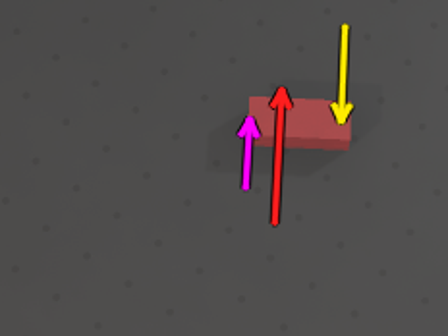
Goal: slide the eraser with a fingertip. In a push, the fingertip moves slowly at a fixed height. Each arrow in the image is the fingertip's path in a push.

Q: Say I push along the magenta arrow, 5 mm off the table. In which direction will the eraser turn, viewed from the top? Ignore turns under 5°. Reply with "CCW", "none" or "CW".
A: CW
